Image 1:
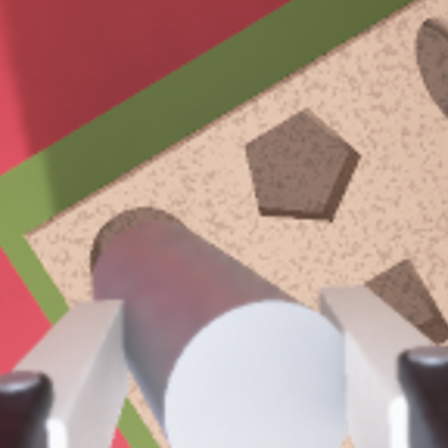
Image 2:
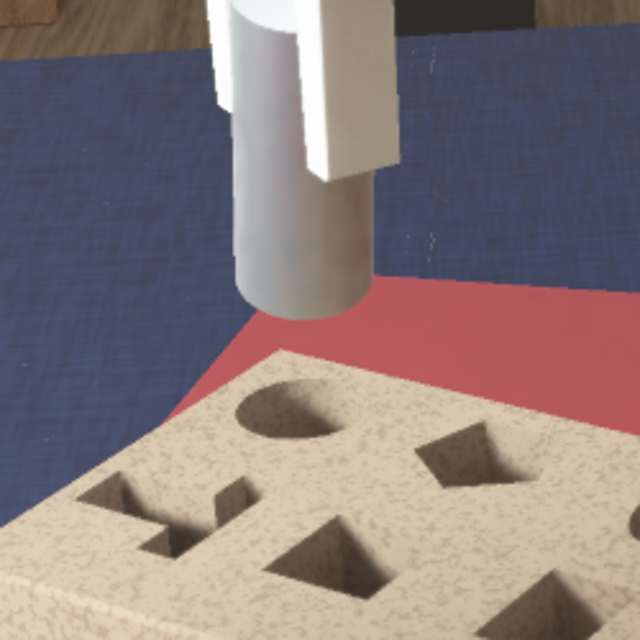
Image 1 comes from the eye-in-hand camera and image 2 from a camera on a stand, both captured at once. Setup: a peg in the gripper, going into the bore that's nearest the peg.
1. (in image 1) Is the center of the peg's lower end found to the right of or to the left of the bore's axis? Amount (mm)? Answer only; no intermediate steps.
Right, 5 mm
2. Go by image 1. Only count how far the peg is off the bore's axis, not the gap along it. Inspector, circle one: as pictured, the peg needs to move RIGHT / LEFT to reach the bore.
Left
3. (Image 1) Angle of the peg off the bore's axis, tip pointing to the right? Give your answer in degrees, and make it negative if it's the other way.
-16
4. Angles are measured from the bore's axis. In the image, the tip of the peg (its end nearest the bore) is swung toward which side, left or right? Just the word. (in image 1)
left
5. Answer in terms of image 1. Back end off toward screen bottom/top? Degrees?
Toward screen bottom, 2°
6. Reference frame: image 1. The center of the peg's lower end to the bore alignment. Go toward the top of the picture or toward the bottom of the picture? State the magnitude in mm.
Down, 1 mm
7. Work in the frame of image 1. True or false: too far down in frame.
False
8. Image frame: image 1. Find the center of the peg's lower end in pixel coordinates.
(156, 283)
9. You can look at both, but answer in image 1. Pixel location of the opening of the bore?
(145, 261)
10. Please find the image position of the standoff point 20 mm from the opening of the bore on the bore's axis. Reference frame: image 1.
(137, 278)
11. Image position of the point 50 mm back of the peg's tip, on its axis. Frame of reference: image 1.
(228, 362)
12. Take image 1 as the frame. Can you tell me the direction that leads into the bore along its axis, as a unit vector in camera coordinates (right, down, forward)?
[-0.03, -0.11, 0.99]
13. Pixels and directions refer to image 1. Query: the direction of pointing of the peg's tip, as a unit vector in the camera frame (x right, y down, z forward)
[-0.31, -0.14, 0.94]
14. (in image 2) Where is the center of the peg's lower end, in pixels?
(304, 275)
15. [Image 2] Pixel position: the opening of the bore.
(303, 408)
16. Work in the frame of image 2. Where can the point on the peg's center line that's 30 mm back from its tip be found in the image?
(303, 149)
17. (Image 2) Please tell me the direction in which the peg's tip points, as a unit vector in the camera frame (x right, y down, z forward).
[-0.05, 0.80, 0.60]
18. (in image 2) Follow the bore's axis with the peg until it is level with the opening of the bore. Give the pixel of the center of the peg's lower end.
(317, 416)
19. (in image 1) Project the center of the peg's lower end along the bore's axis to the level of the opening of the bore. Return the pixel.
(164, 257)
